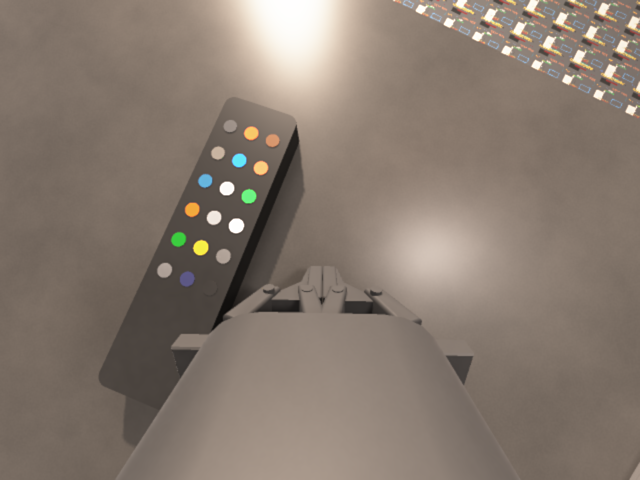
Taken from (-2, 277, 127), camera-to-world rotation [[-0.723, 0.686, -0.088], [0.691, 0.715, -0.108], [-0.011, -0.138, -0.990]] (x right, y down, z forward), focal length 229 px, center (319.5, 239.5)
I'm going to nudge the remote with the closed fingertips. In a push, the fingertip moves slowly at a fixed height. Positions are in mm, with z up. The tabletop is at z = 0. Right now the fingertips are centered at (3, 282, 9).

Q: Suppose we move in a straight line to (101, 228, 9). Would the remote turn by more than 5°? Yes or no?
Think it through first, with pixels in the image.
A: The push goes from (322, 287) to (102, 345).
In the image, it goes mostly left.
The center of mass is at (212, 242).
The push's line passes below the center of mass.
Pushing left, below the center of mass, turns it clockwise.
Answer: Yes

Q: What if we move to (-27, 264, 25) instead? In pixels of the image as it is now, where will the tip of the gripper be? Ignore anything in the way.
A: (342, 213)

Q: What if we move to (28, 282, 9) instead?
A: (286, 321)

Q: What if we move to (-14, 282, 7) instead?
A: (347, 262)

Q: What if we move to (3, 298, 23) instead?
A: (346, 315)
